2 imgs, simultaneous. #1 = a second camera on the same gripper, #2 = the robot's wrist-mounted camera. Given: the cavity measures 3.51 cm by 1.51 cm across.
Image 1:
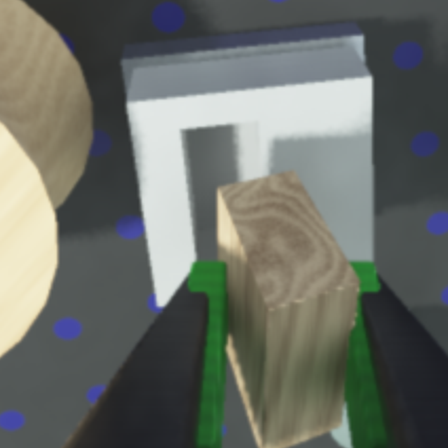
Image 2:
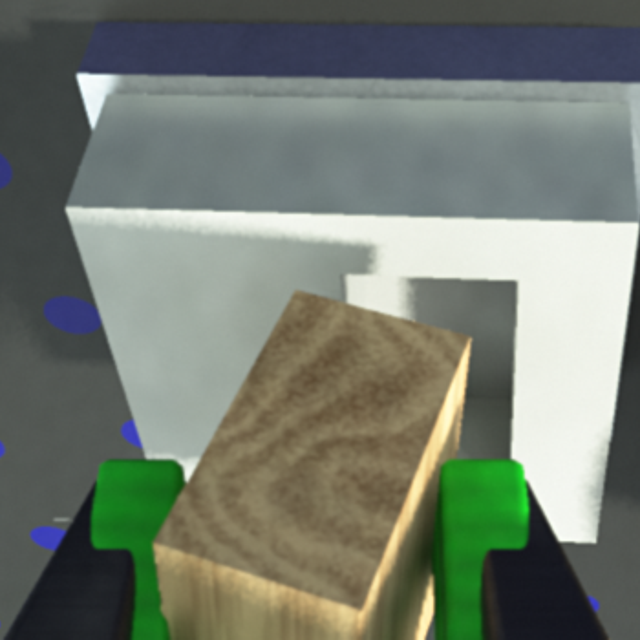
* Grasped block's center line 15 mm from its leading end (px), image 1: (283, 315)
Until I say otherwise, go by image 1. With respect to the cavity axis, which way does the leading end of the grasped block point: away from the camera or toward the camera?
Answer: Toward
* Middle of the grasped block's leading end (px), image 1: (254, 248)
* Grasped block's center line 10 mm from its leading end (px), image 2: (335, 542)
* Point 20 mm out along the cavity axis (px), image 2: (419, 597)
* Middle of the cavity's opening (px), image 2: (433, 400)
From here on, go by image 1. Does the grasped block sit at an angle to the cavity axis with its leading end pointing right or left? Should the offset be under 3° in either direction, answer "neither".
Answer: Left
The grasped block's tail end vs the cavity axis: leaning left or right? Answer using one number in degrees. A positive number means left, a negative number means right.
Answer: -13.4
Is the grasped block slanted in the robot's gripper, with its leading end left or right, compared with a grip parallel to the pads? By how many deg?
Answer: 19.6° left
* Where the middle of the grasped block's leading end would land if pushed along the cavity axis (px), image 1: (250, 216)
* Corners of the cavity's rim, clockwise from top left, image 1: (179, 129), (258, 120), (268, 265), (197, 274)
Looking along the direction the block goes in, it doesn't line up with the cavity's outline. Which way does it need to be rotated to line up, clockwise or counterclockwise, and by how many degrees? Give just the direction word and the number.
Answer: counterclockwise 3.8
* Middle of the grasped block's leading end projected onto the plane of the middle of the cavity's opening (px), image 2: (383, 368)
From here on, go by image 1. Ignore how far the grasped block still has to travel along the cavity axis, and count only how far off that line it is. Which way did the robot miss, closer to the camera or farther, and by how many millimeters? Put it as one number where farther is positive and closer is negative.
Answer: +4.7 mm
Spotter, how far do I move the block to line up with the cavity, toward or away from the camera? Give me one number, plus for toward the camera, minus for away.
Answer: +4.7 mm
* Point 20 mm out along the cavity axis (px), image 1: (232, 276)
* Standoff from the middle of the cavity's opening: 9.0 mm
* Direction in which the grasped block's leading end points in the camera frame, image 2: [0.33, -0.60, 0.72]
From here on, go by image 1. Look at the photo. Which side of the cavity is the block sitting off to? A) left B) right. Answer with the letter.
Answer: B
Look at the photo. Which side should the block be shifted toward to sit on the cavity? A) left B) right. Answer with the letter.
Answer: A
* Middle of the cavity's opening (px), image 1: (226, 200)
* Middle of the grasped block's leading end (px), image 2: (375, 451)
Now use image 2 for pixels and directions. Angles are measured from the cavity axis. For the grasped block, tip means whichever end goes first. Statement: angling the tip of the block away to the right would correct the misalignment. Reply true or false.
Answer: false
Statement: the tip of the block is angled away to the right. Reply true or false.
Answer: true
